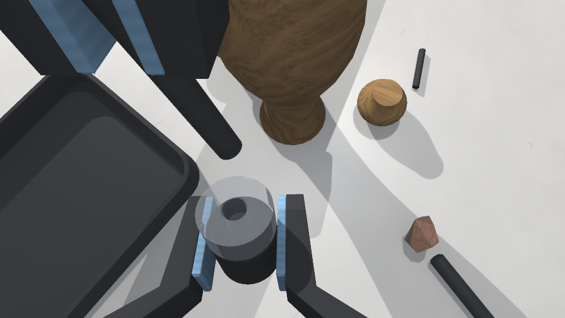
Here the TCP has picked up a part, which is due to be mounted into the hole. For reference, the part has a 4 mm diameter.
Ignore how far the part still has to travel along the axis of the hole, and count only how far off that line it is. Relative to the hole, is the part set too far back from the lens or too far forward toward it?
Too far forward toward the lens, 1 mm.
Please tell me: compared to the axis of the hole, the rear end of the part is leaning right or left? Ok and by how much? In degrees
left, 15.6°
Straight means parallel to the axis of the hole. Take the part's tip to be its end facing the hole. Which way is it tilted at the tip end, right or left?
right
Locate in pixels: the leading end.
(229, 148)
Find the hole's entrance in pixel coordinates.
(234, 208)
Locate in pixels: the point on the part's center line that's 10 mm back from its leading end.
(194, 104)
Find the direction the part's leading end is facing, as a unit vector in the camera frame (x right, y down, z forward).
[0.32, 0.53, 0.78]
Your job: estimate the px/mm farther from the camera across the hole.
4.4
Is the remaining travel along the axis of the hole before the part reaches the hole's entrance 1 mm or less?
no
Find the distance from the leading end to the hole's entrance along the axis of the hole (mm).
19 mm
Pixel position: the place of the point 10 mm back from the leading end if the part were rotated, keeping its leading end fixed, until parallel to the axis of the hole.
(215, 98)
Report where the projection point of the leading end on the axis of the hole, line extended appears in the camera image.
(212, 148)
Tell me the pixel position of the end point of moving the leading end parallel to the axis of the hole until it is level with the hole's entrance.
(247, 208)
